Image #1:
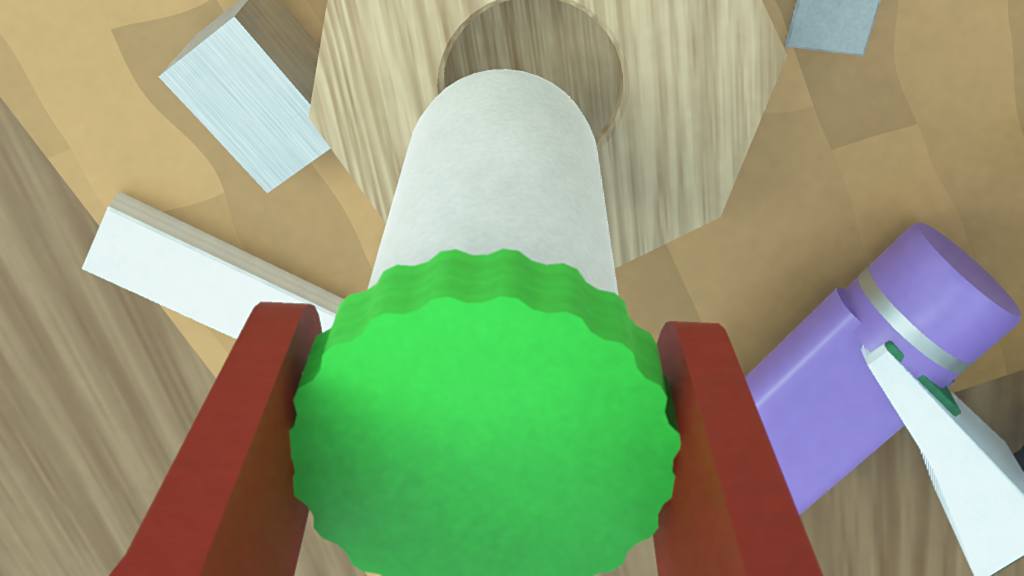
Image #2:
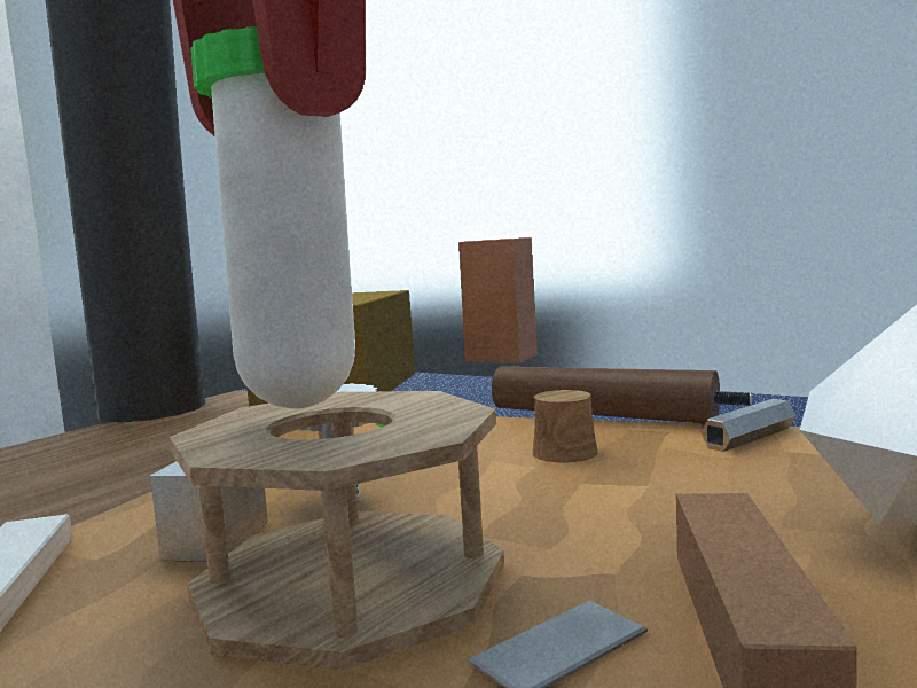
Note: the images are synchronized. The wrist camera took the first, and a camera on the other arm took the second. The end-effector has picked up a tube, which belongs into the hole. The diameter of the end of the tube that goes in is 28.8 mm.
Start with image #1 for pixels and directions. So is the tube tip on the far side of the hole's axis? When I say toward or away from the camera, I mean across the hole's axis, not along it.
Yes
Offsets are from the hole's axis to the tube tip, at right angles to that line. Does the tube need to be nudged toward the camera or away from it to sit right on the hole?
Toward it
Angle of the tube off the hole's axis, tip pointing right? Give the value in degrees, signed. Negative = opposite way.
+0.6
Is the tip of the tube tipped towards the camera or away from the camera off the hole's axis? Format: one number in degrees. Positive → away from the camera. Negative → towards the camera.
+1.6
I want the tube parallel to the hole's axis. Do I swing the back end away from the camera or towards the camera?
Away
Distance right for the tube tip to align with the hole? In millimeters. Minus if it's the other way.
+4.5
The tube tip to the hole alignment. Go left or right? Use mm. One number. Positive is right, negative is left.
+4.5
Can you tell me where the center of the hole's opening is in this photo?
(533, 88)
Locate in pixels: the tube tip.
(505, 132)
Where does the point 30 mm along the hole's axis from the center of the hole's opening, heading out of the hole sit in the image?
(535, 165)
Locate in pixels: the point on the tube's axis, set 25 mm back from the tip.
(500, 197)
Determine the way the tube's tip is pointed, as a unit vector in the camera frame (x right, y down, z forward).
[0.02, -0.50, 0.87]
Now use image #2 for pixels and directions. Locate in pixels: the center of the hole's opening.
(331, 422)
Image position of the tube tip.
(299, 406)
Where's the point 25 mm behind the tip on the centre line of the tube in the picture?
(291, 303)
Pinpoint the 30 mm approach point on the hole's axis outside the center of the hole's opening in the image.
(320, 300)
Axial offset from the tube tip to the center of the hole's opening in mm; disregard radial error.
4.5 mm
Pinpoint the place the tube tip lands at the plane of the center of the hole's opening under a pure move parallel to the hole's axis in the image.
(301, 424)
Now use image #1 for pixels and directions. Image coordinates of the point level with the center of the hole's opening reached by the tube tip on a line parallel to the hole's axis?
(505, 122)
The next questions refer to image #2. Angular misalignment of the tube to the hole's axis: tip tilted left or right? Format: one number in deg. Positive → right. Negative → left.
-1.1
